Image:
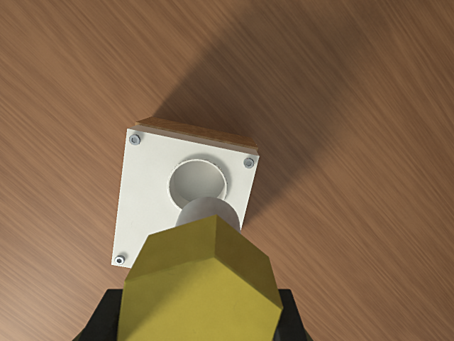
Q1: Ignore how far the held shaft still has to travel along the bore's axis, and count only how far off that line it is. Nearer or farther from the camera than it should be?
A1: farther
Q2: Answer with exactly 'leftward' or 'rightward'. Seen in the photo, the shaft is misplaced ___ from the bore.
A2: rightward
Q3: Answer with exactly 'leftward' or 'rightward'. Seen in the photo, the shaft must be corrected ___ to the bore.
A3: leftward
